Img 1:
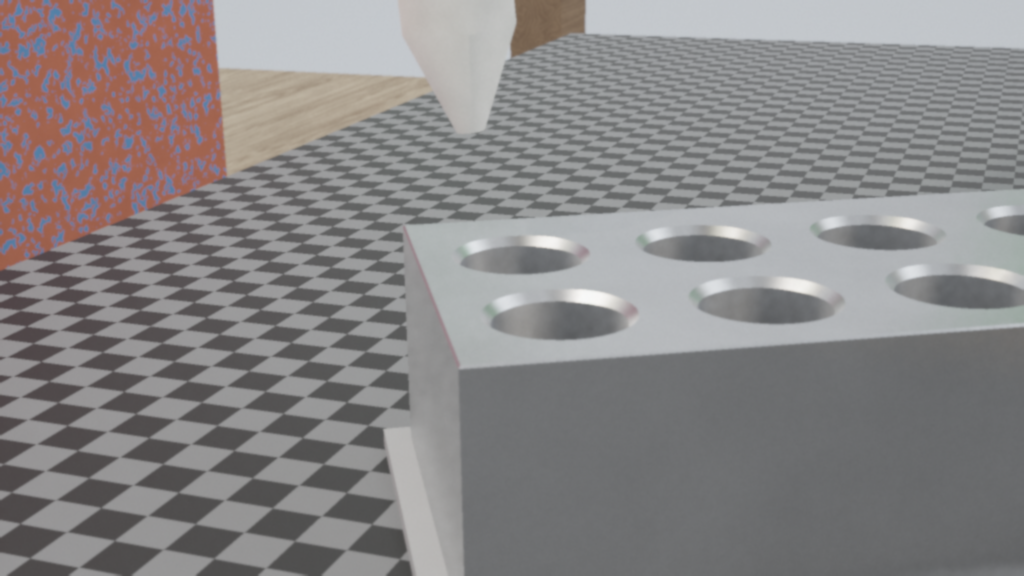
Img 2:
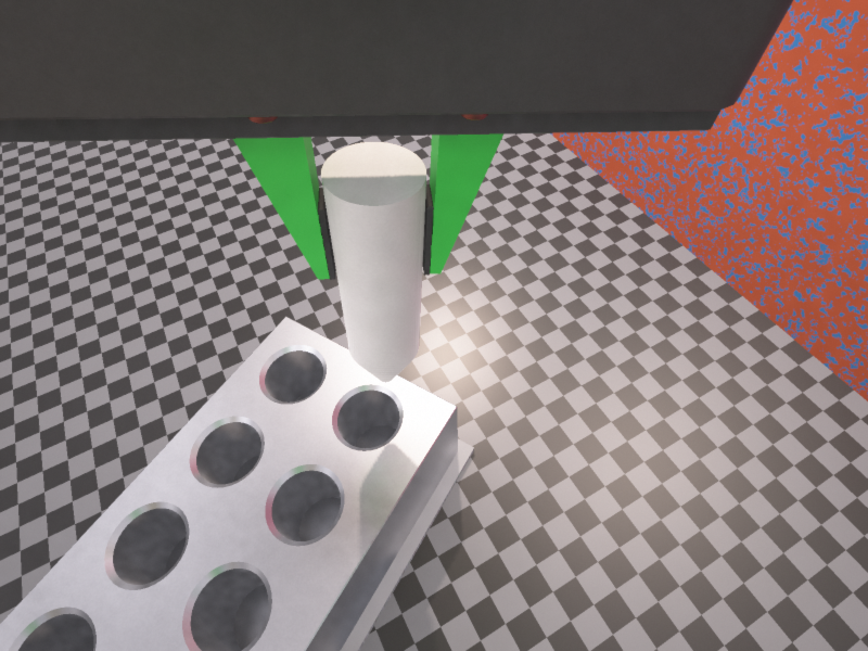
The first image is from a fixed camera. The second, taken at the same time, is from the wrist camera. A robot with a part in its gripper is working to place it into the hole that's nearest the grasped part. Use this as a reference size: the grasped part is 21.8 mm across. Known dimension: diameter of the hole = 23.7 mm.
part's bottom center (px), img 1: (470, 131)
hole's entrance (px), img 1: (521, 254)
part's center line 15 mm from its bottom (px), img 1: (461, 53)
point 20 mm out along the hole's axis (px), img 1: (519, 153)
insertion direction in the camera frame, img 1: [0.01, 0.95, 0.31]
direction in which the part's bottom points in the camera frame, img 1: [0.11, 0.96, 0.27]
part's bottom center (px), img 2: (386, 375)
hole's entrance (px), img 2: (367, 416)
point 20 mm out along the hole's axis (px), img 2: (358, 392)
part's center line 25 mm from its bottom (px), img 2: (383, 332)
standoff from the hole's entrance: 23.6 mm
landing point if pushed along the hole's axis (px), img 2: (393, 405)
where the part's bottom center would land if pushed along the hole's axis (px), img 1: (473, 248)
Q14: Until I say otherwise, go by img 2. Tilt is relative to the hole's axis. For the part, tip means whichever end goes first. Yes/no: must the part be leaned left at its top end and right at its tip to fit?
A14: yes
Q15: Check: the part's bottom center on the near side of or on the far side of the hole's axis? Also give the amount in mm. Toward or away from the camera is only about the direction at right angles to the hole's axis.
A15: 0.8 mm to the far side
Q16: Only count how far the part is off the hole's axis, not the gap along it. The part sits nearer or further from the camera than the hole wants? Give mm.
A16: Further, 0.8 mm.
